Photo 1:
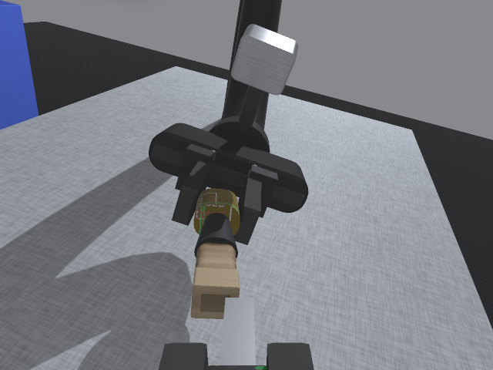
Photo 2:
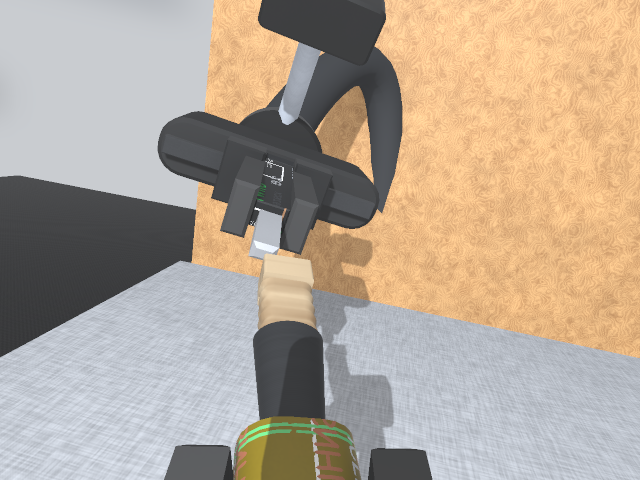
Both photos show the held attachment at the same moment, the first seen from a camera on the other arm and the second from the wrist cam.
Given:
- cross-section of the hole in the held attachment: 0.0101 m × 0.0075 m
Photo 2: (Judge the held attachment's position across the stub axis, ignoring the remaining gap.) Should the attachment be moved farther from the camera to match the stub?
No
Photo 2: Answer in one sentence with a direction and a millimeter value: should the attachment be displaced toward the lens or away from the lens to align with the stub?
It should be displaced 4.7 mm toward the lens.
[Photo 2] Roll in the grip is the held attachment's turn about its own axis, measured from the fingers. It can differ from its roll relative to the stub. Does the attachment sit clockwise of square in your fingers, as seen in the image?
Yes
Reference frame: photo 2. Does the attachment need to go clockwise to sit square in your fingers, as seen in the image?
No
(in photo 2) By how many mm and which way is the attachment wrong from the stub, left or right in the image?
8.0 mm right
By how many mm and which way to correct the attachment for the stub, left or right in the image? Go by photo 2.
8.0 mm left
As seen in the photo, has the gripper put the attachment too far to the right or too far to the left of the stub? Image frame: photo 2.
It has put it too far to the right.
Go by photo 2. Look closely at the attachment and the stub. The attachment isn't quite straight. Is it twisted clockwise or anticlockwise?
anticlockwise
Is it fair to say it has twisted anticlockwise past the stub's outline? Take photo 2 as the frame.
Yes
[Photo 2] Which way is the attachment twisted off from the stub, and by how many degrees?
Counterclockwise, 6°
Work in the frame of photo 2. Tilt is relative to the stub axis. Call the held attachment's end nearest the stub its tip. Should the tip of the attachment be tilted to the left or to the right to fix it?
The tip should be tilted to the right.
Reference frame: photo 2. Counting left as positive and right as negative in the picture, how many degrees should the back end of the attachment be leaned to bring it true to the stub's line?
4°
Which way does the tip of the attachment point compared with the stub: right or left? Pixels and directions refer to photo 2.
Left
